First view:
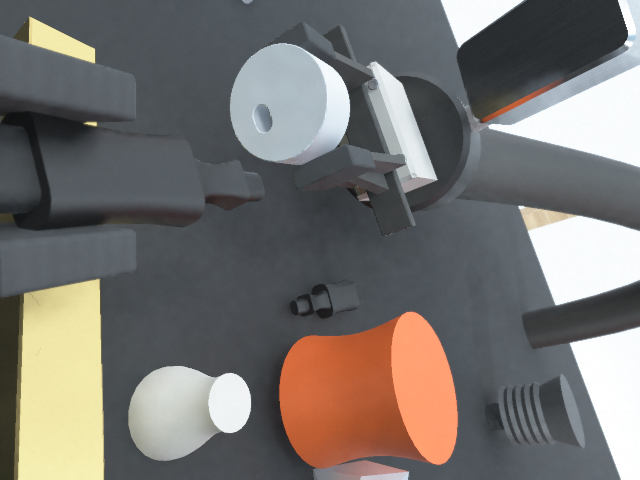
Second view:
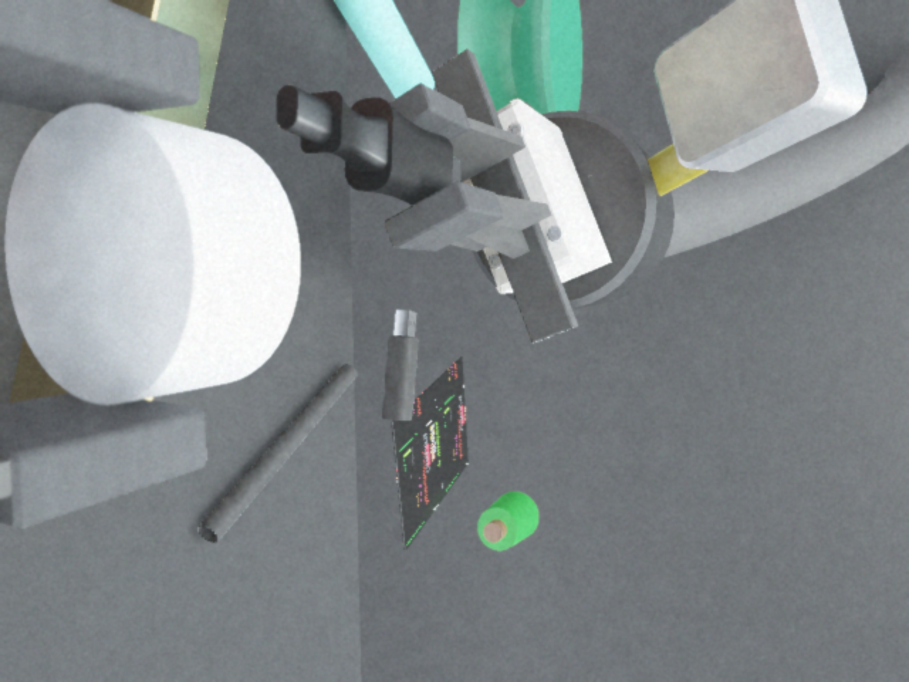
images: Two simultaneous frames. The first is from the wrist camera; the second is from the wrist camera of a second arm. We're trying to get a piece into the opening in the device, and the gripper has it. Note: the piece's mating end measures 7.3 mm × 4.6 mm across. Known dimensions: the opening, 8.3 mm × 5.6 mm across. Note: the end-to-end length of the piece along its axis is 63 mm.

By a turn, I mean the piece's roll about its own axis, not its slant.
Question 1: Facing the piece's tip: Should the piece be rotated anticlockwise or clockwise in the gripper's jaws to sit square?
Anticlockwise
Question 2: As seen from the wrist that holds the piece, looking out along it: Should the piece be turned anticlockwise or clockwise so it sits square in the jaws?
Clockwise
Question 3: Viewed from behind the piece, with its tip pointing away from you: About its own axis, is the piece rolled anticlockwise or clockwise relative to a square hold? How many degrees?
Anticlockwise, 24°
